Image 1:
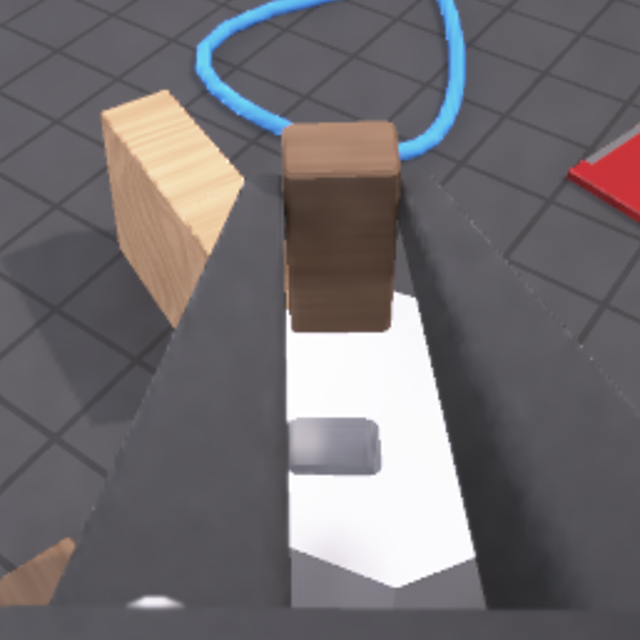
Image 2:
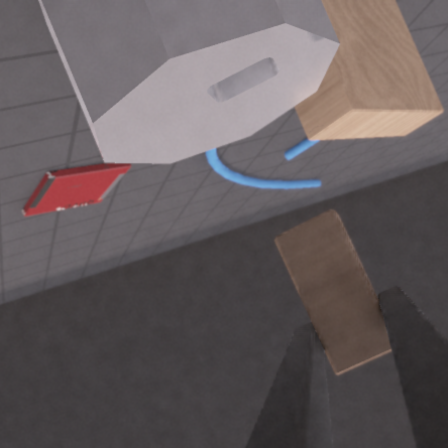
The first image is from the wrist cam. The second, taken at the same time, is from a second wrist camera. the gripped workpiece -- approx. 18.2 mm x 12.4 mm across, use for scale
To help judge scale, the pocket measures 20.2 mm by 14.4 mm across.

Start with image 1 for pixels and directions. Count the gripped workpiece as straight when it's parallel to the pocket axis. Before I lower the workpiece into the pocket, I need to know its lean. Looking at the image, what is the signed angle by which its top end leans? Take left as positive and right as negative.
2°
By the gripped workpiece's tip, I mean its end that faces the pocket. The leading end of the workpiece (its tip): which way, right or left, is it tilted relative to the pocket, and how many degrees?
Right, 2°
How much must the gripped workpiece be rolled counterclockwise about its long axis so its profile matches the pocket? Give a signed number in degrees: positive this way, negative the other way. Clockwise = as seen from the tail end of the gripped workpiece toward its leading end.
0
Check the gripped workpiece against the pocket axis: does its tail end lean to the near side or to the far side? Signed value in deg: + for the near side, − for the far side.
4
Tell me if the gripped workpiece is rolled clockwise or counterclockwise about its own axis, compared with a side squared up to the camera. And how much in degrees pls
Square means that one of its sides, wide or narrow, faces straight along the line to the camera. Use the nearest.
3° counterclockwise
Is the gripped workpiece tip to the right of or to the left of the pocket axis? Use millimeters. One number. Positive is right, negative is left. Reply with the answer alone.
-0.1
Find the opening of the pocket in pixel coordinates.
[333, 446]
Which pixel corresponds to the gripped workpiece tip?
[339, 307]
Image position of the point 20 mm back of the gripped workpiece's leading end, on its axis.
[339, 234]
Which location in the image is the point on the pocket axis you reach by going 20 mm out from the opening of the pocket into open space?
[336, 386]
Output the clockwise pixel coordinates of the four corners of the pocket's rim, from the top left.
[285, 417], [378, 418], [383, 475], [285, 475]
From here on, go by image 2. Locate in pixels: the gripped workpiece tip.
[306, 226]
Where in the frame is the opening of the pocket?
[243, 80]
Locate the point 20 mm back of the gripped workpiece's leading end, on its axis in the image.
[336, 291]
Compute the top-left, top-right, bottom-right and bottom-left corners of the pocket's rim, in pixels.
[203, 89], [270, 55], [281, 72], [219, 104]
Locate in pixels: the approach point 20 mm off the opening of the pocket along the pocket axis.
[271, 145]
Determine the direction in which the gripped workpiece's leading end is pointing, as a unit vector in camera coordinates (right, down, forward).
[-0.41, -0.91, 0.11]
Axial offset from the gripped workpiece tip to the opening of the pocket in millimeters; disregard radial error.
44.7 mm
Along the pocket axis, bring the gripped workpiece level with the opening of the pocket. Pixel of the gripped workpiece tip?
[243, 79]
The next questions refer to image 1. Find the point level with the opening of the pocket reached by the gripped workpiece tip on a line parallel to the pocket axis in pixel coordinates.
[332, 451]
